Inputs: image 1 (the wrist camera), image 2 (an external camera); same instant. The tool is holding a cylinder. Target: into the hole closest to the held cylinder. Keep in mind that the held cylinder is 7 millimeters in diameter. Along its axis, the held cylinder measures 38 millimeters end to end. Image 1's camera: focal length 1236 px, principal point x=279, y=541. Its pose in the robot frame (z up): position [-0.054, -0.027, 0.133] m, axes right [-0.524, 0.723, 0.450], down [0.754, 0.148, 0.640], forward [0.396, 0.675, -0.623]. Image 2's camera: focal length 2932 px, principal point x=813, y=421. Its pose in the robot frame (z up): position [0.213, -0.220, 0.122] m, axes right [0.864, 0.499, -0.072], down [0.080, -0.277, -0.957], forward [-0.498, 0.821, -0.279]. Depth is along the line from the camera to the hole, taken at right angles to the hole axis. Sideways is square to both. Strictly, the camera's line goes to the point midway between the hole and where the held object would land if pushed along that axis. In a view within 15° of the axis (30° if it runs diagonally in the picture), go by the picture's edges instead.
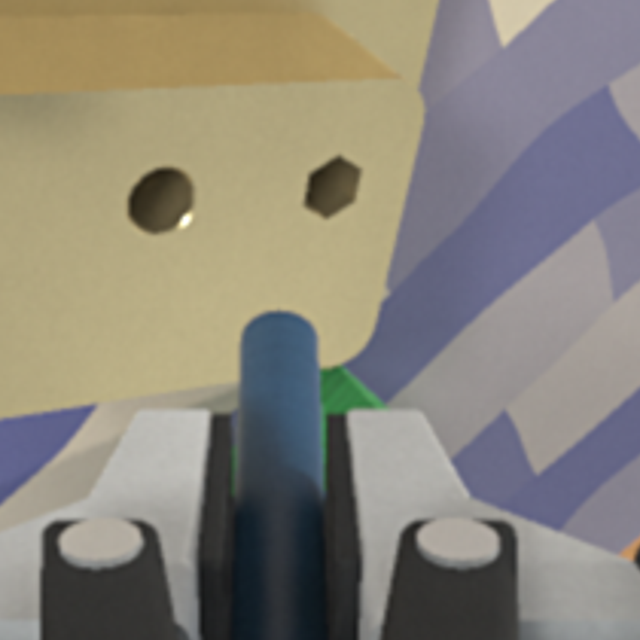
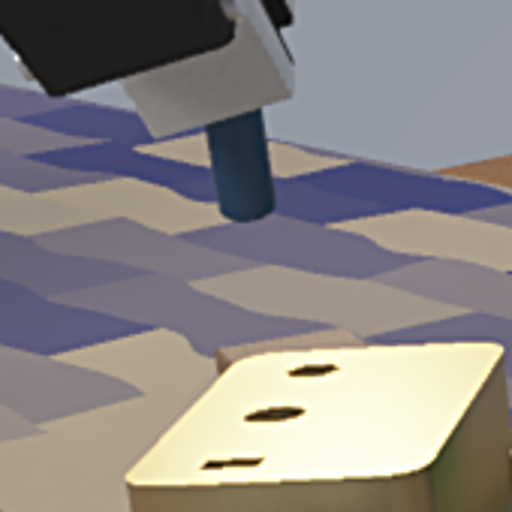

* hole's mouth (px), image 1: x=162, y=202
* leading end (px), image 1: x=279, y=342
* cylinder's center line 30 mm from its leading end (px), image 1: x=279, y=599
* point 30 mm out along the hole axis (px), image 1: x=296, y=364
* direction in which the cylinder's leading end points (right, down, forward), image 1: [0.00, -0.73, 0.68]
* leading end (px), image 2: x=247, y=204
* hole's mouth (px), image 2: x=275, y=414
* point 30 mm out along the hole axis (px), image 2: x=244, y=176
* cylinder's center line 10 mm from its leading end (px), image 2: x=236, y=138
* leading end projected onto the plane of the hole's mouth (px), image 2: x=274, y=414
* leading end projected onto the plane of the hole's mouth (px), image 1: x=162, y=202

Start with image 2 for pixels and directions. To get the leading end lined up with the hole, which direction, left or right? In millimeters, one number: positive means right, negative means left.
0.0

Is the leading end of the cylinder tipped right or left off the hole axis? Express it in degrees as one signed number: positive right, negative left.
2

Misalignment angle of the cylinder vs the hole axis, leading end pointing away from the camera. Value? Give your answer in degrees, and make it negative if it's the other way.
27

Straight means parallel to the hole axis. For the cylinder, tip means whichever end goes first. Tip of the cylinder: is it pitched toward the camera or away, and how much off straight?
Away, 27°

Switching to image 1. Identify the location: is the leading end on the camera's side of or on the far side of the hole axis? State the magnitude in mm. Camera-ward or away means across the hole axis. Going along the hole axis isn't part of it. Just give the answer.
0.0 mm
